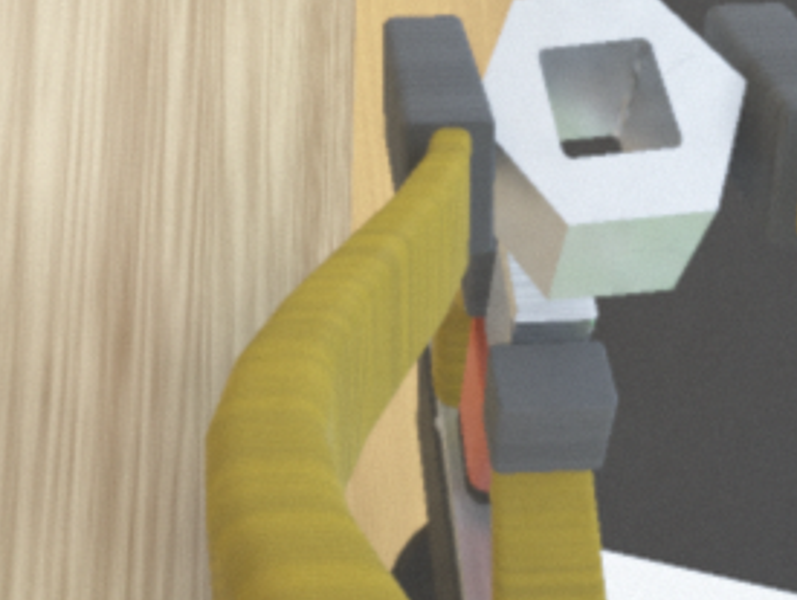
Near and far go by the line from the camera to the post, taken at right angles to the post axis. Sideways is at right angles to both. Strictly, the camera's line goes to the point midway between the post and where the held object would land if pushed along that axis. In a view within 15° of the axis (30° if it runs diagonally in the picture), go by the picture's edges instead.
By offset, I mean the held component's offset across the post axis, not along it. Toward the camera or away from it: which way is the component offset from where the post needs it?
Toward
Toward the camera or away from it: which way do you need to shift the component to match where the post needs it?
Away
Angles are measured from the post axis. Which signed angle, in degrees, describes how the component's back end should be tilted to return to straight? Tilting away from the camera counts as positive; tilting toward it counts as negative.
+8°
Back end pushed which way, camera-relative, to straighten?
Away from the camera.
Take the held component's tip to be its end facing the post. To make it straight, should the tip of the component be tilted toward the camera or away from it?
The tip should be tilted 8° toward the camera.
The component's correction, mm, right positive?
-1.7 mm
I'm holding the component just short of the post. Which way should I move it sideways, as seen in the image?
Left.
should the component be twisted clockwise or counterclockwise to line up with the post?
clockwise
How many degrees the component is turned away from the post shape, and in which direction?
2° counterclockwise
